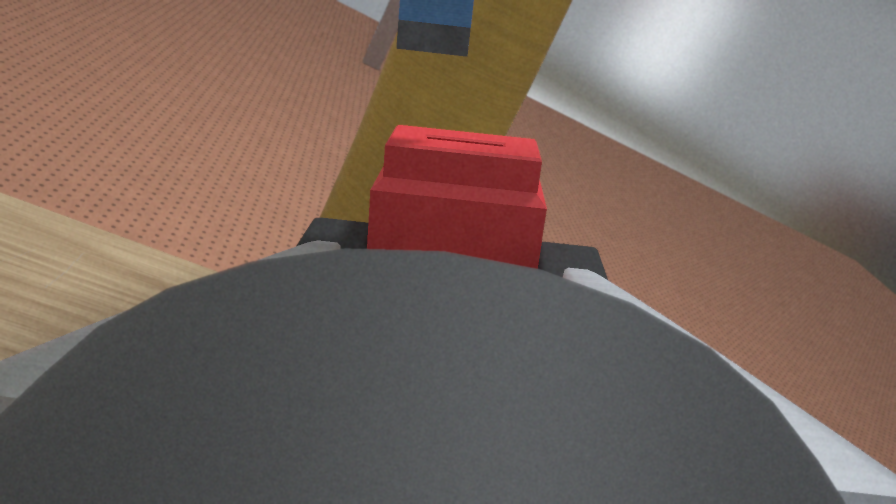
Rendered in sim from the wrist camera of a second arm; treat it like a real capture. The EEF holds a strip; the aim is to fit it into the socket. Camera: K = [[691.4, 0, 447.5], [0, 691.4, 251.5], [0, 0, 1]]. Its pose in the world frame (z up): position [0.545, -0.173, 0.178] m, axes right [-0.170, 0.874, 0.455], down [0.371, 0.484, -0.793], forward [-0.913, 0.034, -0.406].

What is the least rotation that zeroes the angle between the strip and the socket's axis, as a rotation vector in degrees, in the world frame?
[1, -1, 0]
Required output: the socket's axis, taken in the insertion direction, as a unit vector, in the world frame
[0.02, 0.38, -0.93]
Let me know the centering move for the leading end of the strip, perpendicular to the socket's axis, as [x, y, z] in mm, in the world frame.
[0.6, 5.7, 2.3]
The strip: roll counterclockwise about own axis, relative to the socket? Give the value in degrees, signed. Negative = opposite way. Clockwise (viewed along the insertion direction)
1
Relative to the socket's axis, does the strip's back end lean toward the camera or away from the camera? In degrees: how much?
1 degree toward
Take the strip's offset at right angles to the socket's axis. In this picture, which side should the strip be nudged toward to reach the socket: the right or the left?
It should be nudged toward the right.
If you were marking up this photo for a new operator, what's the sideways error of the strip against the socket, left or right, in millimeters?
Left, 6.0 mm
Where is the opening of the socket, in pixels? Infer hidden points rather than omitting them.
(465, 140)
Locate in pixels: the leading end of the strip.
(432, 52)
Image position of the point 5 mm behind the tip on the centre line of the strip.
(435, 15)
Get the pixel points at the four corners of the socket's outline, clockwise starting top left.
(427, 134), (503, 142), (503, 146), (426, 138)
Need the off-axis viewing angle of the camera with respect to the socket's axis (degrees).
77
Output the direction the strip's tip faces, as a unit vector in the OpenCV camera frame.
[-0.10, 0.91, 0.40]
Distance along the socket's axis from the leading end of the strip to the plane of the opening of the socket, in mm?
12.0 mm
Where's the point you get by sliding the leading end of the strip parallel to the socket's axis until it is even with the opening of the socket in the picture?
(425, 134)
